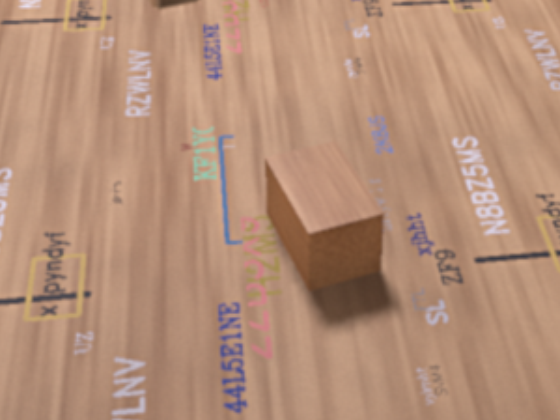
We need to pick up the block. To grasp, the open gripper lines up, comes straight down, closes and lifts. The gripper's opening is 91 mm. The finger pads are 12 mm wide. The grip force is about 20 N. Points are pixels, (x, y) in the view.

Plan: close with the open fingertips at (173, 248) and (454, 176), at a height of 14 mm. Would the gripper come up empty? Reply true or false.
false
